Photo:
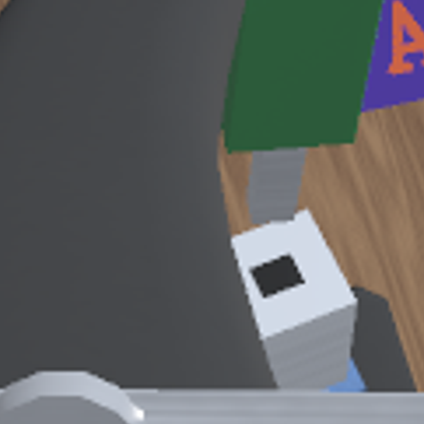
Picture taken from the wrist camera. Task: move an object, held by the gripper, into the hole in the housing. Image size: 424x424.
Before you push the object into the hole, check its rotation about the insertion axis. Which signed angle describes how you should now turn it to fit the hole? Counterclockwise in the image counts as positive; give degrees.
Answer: +15°

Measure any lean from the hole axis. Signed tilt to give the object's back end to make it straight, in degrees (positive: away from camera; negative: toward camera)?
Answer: -2°

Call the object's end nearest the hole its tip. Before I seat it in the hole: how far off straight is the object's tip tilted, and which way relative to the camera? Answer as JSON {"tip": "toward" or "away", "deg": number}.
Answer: {"tip": "toward", "deg": 2}

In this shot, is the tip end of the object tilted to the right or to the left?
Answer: It's tilted to the left.

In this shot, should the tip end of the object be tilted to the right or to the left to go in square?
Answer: It should be tilted to the right.

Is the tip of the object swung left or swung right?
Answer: It's swung left.

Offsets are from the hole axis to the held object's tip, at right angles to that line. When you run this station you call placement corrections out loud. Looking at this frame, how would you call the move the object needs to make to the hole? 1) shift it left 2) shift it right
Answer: 2
